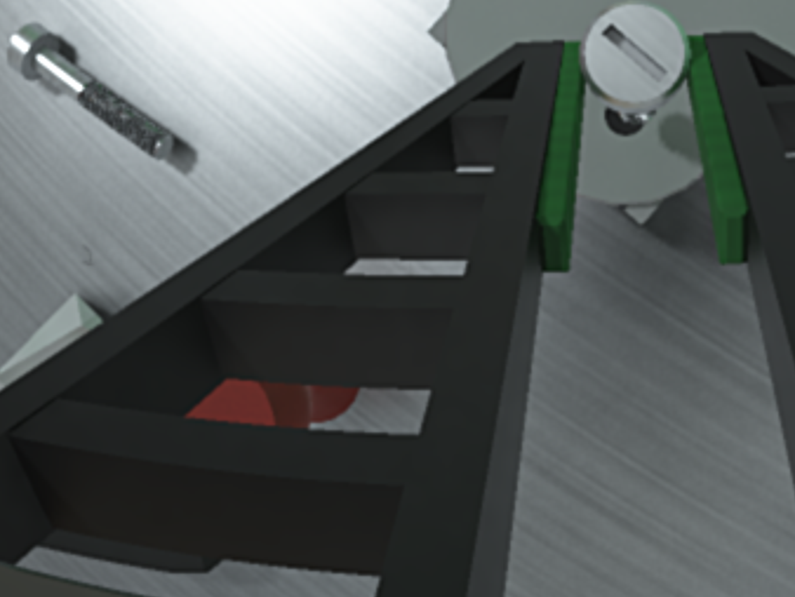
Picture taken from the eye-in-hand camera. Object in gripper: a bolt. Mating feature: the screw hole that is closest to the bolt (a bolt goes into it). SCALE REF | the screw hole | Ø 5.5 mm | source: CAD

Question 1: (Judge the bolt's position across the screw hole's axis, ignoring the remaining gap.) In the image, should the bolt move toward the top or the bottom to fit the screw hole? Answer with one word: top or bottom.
bottom
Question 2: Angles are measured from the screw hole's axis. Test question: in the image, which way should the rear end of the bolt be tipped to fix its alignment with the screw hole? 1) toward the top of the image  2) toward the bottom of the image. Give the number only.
2
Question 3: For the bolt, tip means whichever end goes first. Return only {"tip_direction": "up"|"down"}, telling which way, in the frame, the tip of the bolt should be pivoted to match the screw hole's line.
{"tip_direction": "up"}
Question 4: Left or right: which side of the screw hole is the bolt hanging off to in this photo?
right
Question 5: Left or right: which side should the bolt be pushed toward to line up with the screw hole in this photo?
left
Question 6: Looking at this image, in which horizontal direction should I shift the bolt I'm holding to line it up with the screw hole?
To the left.
